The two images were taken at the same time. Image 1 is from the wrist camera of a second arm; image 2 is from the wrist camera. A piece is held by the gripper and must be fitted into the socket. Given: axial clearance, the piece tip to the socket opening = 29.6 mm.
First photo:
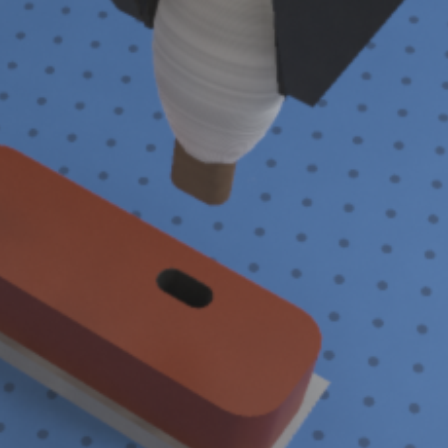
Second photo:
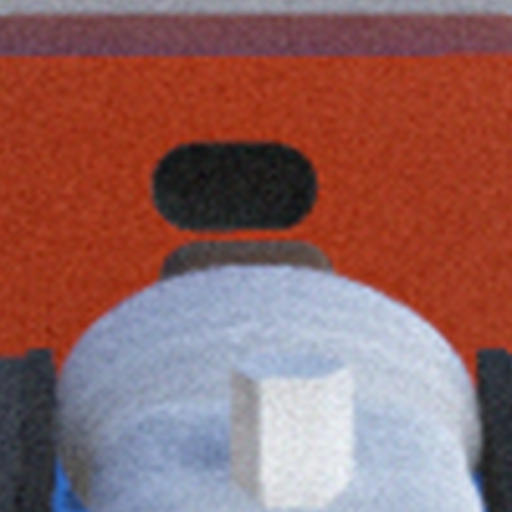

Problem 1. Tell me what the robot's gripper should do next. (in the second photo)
It's lined up and straight, so push it straight in.
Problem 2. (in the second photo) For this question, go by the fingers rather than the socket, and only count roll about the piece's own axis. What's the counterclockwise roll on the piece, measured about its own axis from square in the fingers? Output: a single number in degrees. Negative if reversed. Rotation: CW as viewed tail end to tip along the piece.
0
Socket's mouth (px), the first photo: [184, 288]
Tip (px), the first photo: [200, 187]
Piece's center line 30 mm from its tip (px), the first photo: [220, 55]
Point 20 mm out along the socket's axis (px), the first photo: [194, 222]
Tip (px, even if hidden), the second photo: [247, 283]
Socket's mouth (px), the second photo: [234, 186]
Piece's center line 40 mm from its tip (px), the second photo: [271, 467]
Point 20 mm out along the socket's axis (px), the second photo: [242, 248]
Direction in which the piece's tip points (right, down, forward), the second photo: [0.01, 0.01, 1.00]
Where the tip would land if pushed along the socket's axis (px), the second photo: [234, 186]
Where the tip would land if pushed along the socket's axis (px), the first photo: [184, 288]
